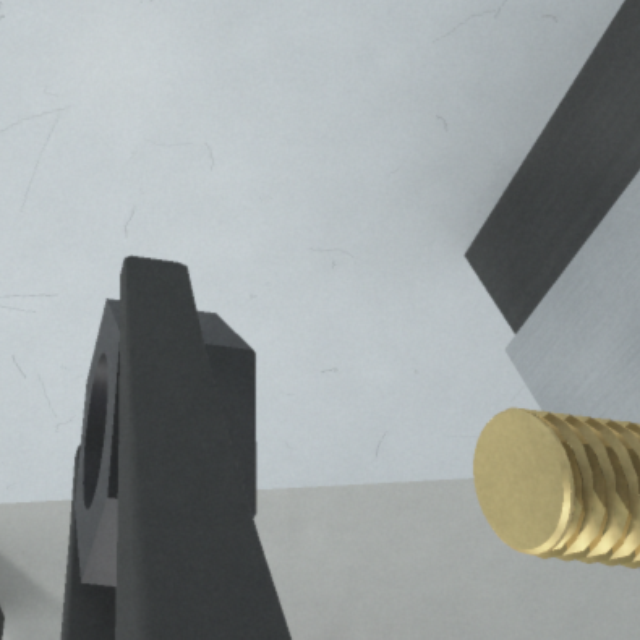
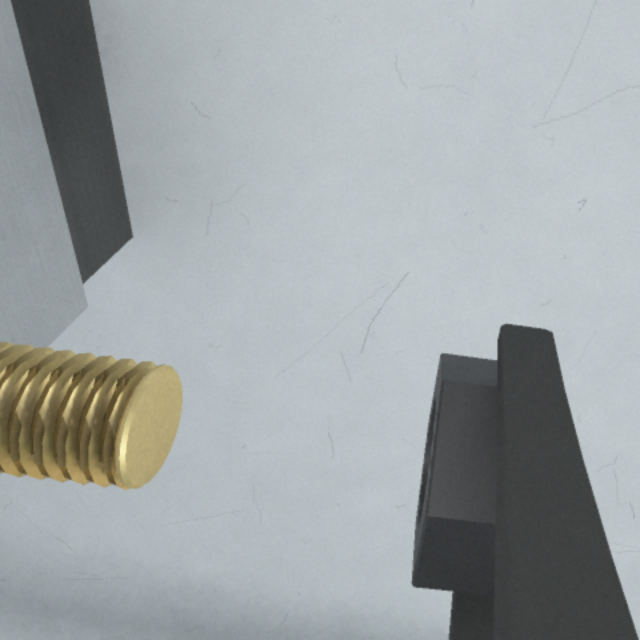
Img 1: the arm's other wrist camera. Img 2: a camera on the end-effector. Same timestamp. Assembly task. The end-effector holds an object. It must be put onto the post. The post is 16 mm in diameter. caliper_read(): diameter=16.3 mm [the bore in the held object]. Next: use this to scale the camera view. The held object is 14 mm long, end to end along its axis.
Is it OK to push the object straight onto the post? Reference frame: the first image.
Yes. It's lined up and straight, so push it straight on.
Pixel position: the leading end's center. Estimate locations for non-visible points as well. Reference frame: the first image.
[216, 443]
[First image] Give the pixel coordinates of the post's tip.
[514, 478]
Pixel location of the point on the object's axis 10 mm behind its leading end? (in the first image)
[127, 432]
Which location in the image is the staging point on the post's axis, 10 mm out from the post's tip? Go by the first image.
[430, 468]
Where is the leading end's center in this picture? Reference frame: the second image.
[427, 459]
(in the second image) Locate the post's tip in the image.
[156, 425]
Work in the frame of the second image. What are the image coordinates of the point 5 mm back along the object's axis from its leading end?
[464, 464]
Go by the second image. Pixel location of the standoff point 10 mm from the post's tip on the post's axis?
[236, 435]
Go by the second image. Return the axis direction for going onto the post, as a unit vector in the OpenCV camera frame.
[-0.99, -0.15, -0.06]
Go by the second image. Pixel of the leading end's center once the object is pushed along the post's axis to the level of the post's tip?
[156, 425]
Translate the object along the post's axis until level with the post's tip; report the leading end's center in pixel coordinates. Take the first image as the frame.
[514, 478]
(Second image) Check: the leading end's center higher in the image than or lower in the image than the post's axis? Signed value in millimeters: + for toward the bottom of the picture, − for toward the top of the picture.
0
